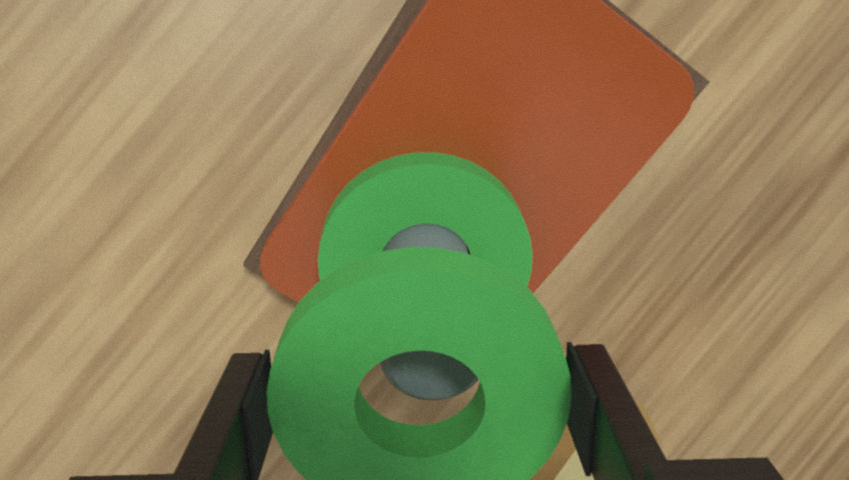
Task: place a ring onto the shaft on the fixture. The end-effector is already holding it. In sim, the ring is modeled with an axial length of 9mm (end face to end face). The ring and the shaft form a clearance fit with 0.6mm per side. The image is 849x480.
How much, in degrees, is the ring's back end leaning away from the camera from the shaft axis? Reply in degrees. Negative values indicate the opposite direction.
-1
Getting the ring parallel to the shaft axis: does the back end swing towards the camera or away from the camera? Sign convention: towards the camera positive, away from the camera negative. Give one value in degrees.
-1
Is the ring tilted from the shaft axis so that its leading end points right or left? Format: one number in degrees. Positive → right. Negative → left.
+1
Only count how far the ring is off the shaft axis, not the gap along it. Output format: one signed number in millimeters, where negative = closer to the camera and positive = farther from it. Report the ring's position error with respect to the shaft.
-2.1
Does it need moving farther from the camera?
Yes.
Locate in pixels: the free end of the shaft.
(434, 362)
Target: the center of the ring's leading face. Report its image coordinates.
(419, 375)
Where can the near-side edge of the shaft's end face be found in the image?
(432, 323)
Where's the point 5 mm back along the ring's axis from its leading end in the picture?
(419, 391)
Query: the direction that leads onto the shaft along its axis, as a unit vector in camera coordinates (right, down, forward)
[-0.04, -0.43, 0.90]
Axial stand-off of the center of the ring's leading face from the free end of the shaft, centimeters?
0.70 cm
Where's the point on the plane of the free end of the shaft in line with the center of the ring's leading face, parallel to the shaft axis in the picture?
(417, 354)
